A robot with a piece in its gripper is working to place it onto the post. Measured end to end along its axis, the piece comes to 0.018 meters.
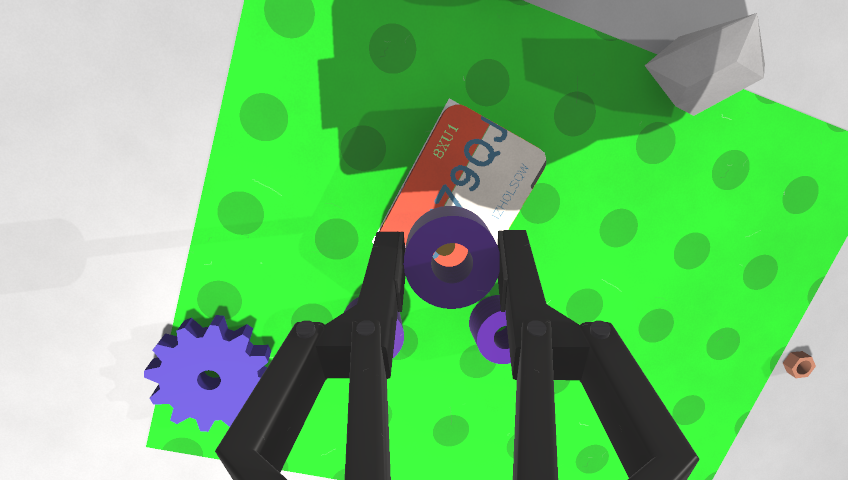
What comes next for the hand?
It's lined up and straight, so slide it straight on.

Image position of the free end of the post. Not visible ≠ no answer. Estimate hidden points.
(444, 245)

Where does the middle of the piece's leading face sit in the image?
(449, 248)

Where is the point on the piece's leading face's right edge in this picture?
(492, 248)

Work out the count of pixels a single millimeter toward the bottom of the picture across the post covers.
2.9

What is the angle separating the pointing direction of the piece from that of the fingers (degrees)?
27.5°

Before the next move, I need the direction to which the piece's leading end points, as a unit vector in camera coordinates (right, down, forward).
[0.00, -0.23, 0.97]

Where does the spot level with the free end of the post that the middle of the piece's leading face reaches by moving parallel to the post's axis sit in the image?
(448, 246)
